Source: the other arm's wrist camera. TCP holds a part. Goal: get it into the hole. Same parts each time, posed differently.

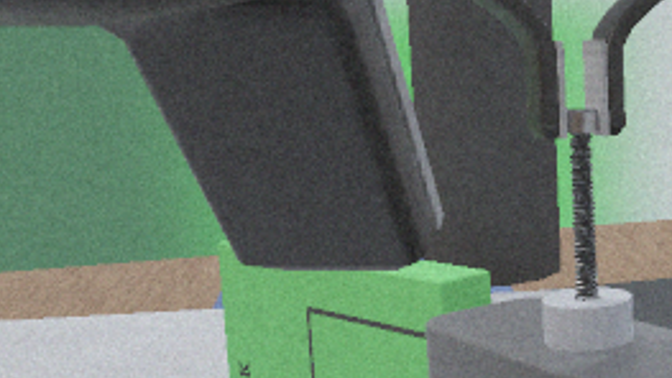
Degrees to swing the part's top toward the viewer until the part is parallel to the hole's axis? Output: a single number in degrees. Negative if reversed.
0
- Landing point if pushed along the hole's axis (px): [587, 297]

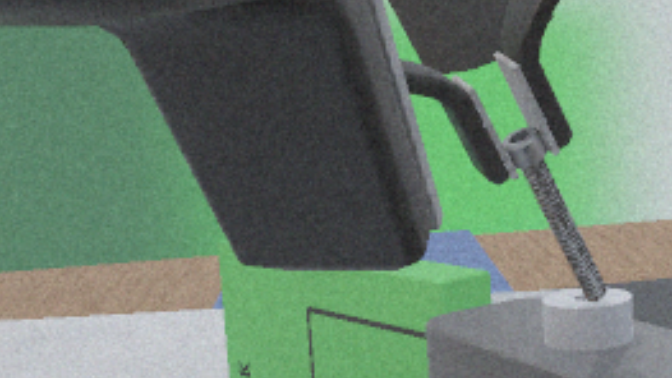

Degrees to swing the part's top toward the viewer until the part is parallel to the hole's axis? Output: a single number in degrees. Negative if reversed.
-23
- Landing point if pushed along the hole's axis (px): [597, 303]

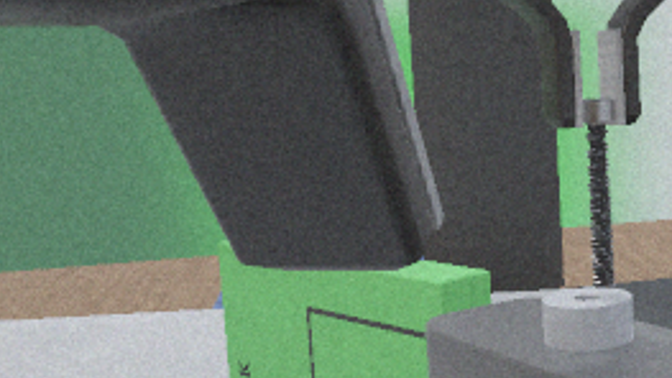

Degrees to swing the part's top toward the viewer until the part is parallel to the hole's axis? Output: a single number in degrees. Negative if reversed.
2
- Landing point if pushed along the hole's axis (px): [604, 296]

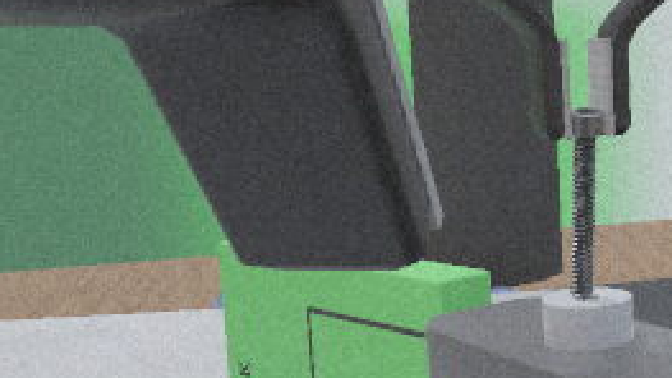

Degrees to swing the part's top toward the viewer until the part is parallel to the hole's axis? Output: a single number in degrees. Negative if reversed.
-9
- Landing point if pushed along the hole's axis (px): [581, 296]

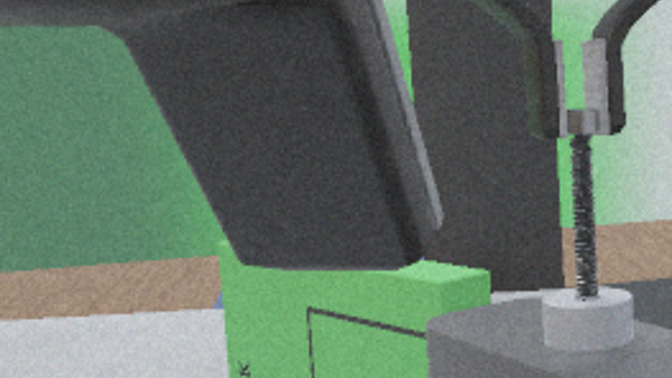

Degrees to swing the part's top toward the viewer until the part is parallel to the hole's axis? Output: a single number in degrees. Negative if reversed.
0
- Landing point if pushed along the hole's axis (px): [587, 297]

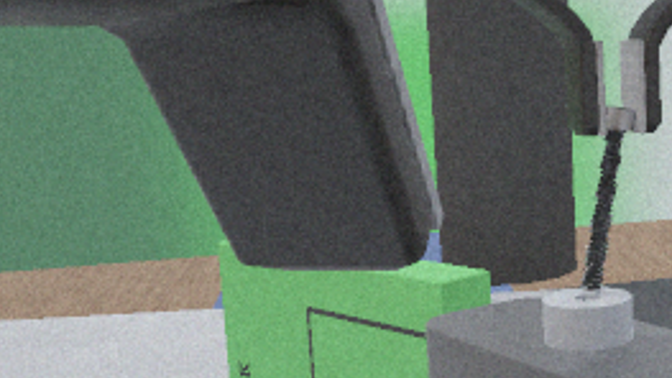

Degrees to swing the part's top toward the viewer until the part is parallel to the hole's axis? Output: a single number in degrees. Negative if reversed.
5
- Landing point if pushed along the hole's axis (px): [591, 292]

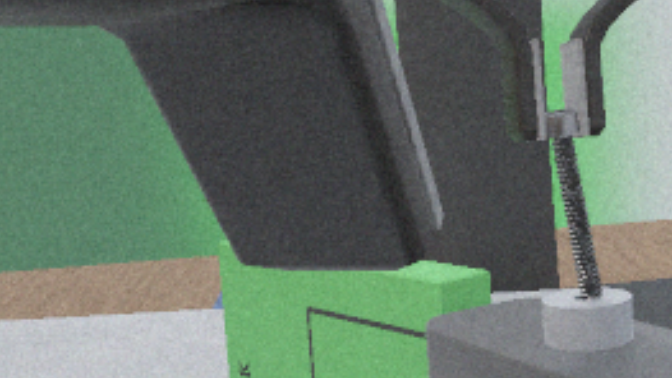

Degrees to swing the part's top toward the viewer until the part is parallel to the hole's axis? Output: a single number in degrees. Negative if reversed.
-3
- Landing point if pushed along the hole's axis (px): [592, 299]

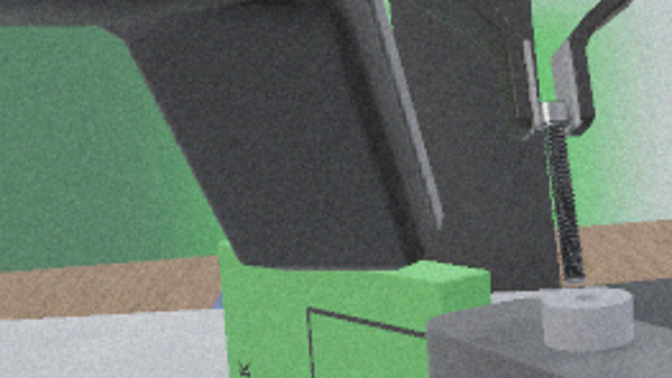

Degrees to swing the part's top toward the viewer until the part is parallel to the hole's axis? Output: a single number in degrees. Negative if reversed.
21
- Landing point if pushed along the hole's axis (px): [575, 296]
